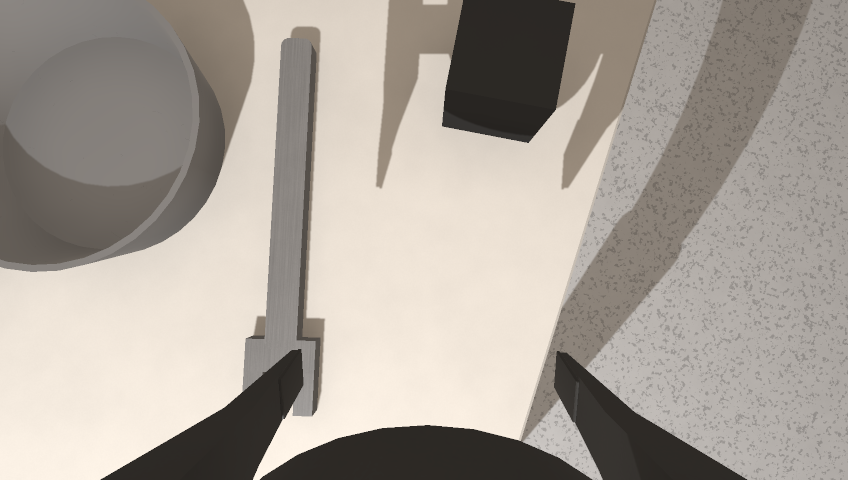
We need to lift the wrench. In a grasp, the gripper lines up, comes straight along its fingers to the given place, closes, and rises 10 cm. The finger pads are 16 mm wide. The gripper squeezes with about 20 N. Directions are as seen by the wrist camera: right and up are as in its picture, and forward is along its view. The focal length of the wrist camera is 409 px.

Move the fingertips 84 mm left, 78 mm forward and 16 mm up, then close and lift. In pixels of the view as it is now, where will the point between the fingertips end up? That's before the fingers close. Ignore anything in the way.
(282, 298)

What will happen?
It's held firmly, and lifts cleanly.

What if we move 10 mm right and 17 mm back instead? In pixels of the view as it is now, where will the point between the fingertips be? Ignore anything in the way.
(457, 383)

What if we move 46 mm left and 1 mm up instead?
(310, 365)

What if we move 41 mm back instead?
(430, 412)

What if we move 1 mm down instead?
(428, 370)

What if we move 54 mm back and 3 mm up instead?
(430, 420)

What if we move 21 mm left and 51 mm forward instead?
(386, 337)

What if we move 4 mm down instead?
(428, 378)

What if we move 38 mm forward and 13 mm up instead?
(427, 316)
